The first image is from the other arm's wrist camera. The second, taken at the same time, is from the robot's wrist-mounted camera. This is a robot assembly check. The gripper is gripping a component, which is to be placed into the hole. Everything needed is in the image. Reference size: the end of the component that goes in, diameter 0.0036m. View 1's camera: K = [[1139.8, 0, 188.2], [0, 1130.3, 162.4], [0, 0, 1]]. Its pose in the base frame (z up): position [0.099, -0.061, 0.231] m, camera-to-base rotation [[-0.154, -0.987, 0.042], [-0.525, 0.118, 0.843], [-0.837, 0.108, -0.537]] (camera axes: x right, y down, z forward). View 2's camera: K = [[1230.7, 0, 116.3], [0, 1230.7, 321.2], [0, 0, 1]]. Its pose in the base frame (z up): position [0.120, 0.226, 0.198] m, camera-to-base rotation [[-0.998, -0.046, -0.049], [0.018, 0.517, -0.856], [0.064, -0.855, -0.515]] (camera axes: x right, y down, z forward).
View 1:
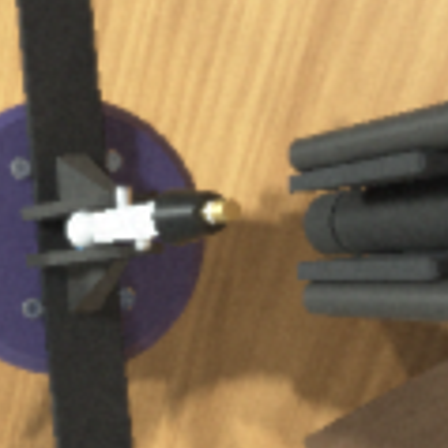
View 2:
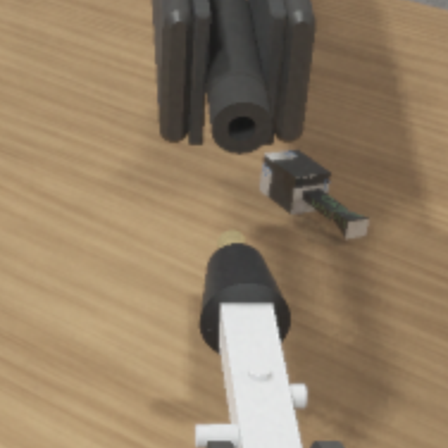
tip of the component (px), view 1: [231, 209]
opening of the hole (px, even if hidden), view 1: [331, 224]
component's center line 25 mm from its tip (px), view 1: [158, 219]
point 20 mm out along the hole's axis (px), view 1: [268, 230]
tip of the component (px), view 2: [231, 242]
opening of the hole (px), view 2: [241, 128]
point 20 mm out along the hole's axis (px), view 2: [254, 211]
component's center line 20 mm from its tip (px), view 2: [246, 332]
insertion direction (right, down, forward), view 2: [-0.01, -0.66, 0.75]
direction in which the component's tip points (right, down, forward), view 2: [-0.01, -0.55, 0.83]
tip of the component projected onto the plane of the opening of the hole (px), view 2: [215, 118]
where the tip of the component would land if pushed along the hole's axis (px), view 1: [317, 197]
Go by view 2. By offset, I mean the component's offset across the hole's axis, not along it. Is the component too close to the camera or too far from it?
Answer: Too close
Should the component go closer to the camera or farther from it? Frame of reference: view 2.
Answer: Farther
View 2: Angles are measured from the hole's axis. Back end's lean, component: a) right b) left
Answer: a
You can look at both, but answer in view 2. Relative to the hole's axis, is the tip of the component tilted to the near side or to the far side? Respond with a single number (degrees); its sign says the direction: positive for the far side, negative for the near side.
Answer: 7
